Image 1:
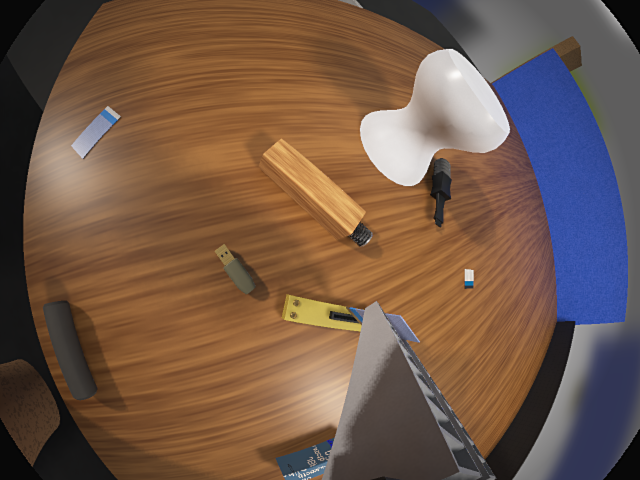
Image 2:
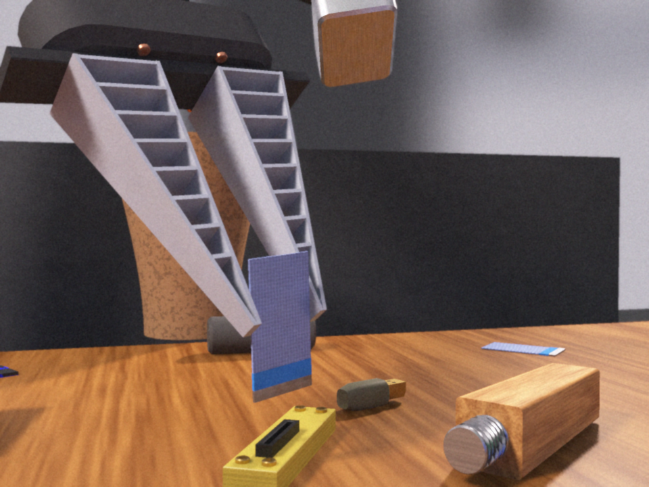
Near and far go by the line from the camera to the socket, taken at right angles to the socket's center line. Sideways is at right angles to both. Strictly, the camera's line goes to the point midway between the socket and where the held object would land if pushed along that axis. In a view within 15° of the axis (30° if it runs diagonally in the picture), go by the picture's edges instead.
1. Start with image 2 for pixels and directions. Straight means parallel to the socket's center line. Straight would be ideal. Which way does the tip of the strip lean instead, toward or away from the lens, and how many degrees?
Away from the lens, 5°

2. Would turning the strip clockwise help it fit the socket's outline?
No.

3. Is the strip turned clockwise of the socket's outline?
Yes.

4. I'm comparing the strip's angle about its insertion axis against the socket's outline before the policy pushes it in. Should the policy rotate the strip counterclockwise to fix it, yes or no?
Yes.

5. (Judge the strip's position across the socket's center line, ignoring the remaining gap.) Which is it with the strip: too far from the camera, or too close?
Too far from the camera, 1.8 mm.

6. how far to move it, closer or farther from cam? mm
closer, 1.8 mm

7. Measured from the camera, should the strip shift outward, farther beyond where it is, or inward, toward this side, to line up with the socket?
Inward

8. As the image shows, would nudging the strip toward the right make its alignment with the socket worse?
Yes

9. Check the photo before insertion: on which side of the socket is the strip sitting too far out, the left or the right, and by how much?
The right, 1.7 mm
